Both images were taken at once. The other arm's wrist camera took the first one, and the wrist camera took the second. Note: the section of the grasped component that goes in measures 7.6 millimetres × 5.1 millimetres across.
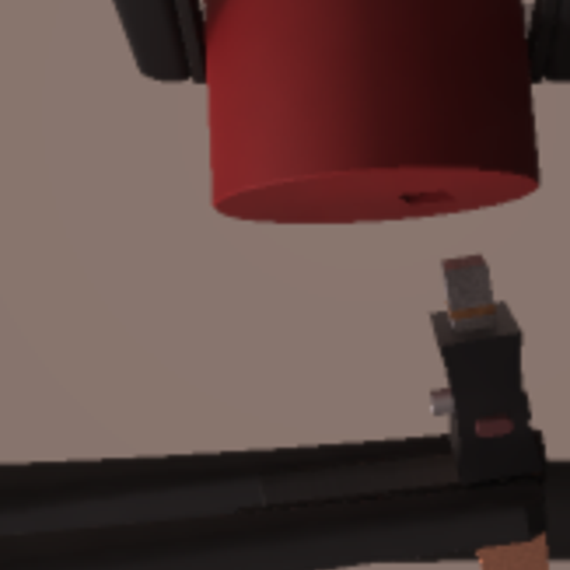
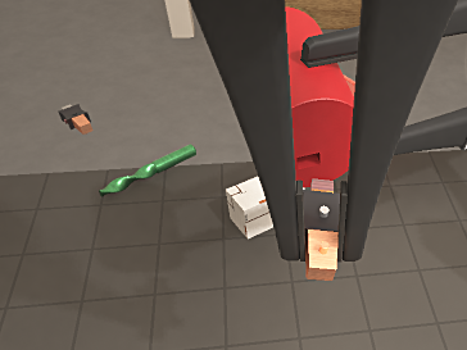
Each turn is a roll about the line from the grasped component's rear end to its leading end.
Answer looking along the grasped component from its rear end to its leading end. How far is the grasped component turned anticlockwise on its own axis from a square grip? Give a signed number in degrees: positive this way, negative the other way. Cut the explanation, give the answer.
-8

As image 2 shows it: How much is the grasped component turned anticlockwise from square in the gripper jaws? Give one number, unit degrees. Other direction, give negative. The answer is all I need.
-8

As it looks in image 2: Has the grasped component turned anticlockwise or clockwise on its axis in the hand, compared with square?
Clockwise

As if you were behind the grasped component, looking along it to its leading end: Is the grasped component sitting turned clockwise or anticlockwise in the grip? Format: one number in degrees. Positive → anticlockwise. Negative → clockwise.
-8
